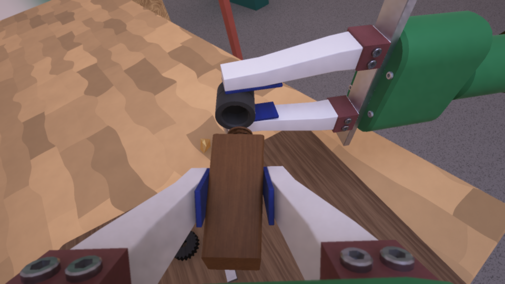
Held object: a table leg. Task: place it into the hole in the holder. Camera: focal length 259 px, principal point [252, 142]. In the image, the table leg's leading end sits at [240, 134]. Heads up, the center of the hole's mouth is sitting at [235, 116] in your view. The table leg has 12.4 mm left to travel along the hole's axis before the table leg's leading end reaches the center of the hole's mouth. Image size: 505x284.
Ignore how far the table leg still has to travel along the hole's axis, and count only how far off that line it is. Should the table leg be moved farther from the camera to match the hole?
No
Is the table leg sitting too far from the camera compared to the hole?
Yes
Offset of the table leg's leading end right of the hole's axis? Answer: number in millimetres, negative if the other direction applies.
+3.1
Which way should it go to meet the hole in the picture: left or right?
Left
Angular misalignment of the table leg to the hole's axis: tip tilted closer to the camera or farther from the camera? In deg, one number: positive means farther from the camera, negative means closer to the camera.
-3
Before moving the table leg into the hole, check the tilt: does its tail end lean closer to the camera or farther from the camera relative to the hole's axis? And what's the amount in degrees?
3° farther
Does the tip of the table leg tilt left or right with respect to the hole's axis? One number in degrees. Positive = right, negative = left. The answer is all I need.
+3
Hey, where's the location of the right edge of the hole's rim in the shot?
[248, 116]
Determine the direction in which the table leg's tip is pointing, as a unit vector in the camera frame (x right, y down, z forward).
[0.02, -0.80, 0.60]
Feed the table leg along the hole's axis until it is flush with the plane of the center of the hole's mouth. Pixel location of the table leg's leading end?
[240, 119]
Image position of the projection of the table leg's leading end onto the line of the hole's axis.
[235, 131]
